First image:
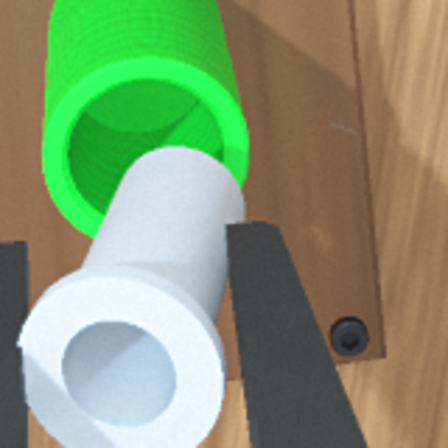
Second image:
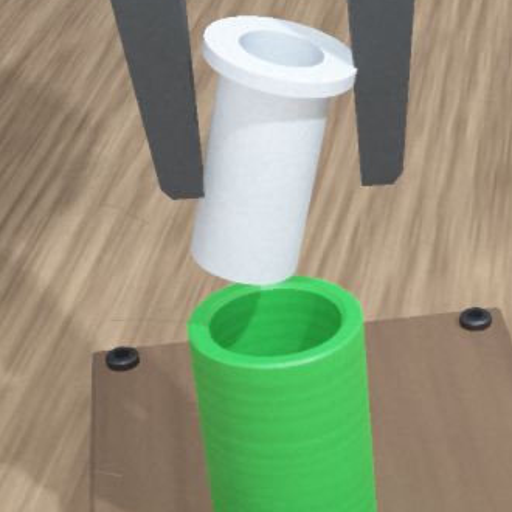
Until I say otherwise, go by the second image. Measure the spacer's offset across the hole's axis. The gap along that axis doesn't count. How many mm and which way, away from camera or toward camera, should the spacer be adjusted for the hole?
1.8 mm toward the camera.
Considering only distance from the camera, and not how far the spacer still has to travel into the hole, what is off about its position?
It is too far from the camera
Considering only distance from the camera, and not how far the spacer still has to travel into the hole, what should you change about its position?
Move it closer to the camera
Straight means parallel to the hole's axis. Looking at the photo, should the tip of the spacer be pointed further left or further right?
It should be pointed further right.
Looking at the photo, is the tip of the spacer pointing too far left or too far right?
It's pointing too far left.
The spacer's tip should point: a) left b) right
b
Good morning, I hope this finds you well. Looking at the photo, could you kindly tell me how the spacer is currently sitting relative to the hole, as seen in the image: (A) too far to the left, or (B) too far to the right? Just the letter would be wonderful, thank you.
A
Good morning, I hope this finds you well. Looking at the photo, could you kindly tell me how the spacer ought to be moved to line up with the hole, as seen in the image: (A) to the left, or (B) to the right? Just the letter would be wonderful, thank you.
B
